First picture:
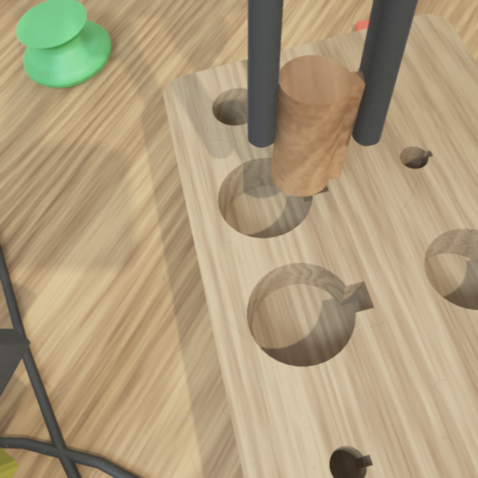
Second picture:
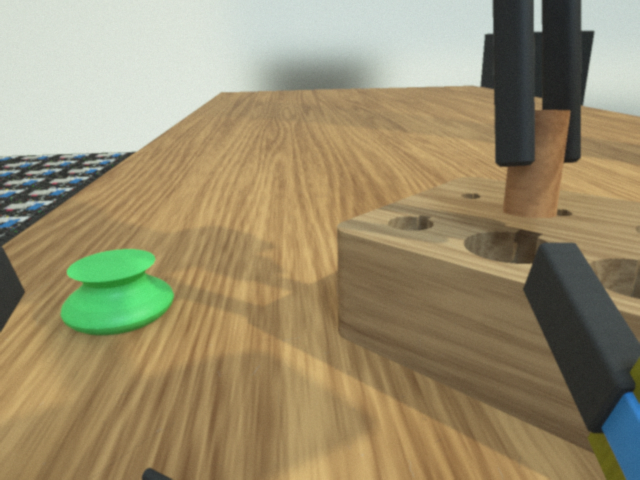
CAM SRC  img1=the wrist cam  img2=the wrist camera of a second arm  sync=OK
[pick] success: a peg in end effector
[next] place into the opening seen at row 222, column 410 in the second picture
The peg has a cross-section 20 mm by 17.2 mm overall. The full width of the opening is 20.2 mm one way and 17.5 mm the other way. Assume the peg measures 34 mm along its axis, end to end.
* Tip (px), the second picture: (528, 213)
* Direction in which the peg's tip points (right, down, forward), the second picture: [-0.02, 0.97, 0.24]

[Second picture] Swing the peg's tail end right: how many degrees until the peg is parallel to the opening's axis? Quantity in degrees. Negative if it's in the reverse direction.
0

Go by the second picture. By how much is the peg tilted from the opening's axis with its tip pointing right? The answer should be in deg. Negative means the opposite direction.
0
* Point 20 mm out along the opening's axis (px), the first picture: (229, 61)
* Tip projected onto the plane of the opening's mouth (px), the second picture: (525, 238)
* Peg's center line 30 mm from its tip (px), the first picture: (312, 93)
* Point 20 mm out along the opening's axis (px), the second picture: (412, 172)
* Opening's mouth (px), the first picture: (236, 105)

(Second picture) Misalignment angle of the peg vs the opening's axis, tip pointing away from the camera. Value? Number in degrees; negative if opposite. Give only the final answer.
-7
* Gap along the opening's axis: 9.2 mm
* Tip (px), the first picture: (300, 173)
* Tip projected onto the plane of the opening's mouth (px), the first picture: (300, 190)

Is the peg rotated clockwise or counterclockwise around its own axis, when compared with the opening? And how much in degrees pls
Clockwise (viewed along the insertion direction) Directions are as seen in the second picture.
Clockwise, 12°

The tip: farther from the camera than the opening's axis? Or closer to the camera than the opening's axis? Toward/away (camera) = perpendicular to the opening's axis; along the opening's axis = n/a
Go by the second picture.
Closer

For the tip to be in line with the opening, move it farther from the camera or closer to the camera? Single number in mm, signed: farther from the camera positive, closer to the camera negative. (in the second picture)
7.9

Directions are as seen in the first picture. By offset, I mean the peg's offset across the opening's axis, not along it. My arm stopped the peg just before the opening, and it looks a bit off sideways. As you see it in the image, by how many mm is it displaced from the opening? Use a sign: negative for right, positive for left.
-18.2 mm

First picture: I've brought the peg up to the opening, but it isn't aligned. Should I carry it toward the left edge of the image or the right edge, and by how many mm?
The left edge, 18.2 mm
